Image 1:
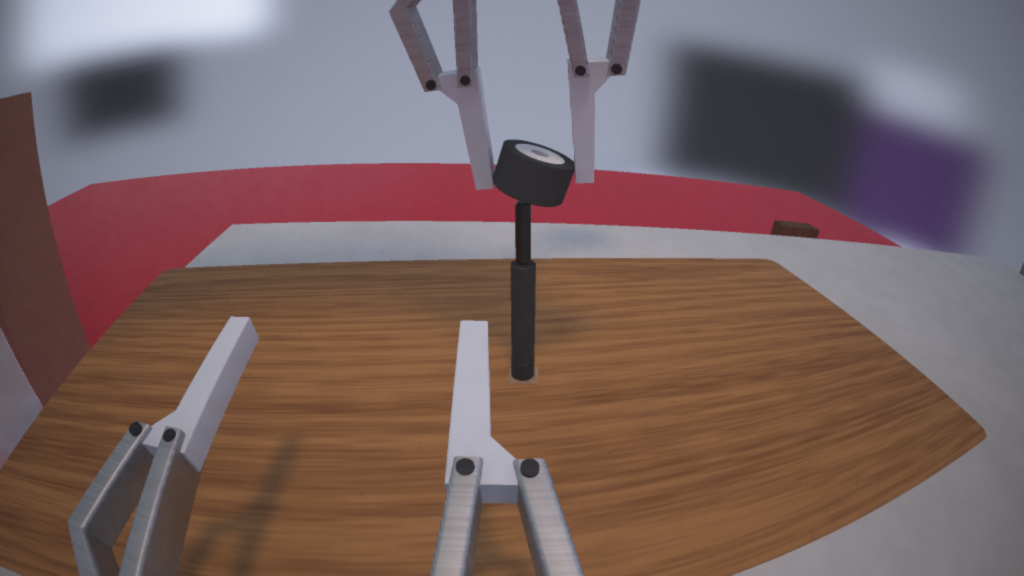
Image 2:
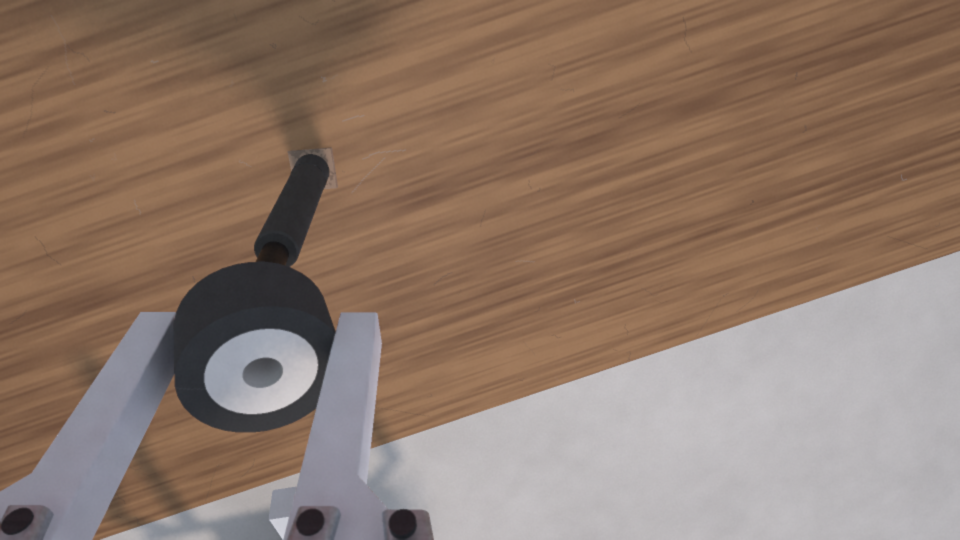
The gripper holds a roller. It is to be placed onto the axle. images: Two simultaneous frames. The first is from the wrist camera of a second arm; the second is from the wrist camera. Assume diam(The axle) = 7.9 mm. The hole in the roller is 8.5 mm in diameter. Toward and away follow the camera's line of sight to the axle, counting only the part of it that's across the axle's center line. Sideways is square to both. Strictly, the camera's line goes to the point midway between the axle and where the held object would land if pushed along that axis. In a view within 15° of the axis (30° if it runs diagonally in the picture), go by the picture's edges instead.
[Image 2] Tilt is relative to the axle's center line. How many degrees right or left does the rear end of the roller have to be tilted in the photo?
18° left.

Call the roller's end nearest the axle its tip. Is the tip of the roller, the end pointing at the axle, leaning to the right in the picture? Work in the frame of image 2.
No

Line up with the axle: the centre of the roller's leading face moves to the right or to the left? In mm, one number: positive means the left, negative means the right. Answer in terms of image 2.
2
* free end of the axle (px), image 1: (523, 201)
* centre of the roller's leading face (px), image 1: (527, 190)
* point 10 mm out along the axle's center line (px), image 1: (522, 181)
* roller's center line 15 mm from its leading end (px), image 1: (537, 161)
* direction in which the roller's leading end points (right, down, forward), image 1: [-0.28, 0.81, 0.52]
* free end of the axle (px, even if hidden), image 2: (249, 309)
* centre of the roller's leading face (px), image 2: (253, 322)
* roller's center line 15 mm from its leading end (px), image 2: (260, 360)
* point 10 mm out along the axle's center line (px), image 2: (239, 332)
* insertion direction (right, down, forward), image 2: [-0.08, -0.48, 0.87]
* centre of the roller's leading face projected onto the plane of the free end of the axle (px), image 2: (258, 310)
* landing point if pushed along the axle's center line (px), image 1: (527, 201)
